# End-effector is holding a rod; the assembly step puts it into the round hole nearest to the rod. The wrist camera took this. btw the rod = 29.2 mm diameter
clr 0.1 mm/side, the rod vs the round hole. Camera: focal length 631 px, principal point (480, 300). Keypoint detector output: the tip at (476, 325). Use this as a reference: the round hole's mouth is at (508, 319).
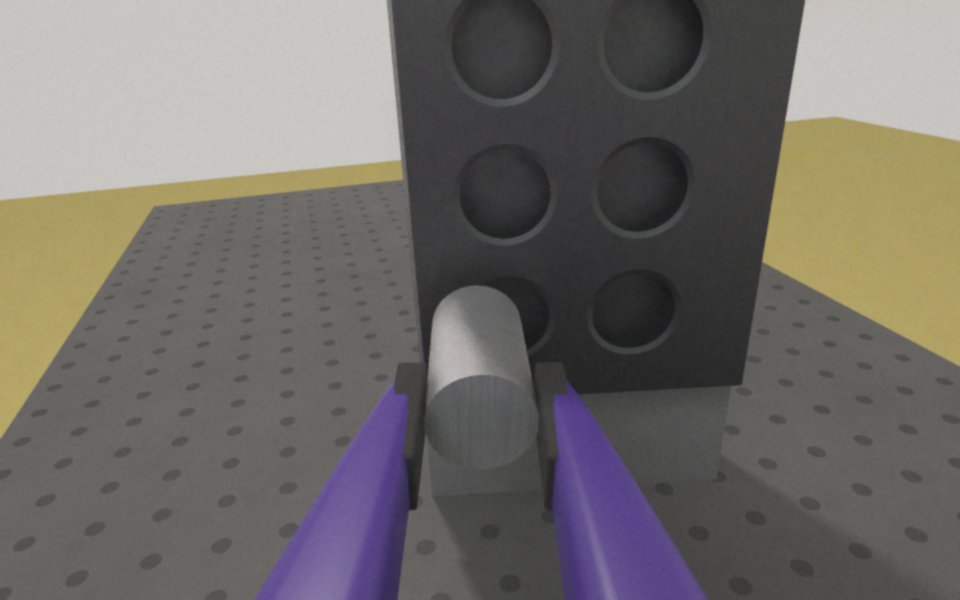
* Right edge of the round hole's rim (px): (549, 314)
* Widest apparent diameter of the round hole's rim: 84 px
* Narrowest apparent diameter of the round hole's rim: 74 px
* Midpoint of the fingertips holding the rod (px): (480, 386)
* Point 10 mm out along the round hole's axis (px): (510, 333)
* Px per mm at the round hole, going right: 2.8
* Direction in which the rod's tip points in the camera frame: [-0.03, -0.42, 0.90]
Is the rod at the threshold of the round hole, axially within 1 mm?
No
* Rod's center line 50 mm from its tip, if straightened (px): (484, 415)
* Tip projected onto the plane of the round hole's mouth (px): (475, 310)
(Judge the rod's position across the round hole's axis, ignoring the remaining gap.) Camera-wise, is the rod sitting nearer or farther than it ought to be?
nearer
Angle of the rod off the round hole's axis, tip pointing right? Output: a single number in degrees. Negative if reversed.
0.8
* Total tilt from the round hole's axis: 0.8 degrees
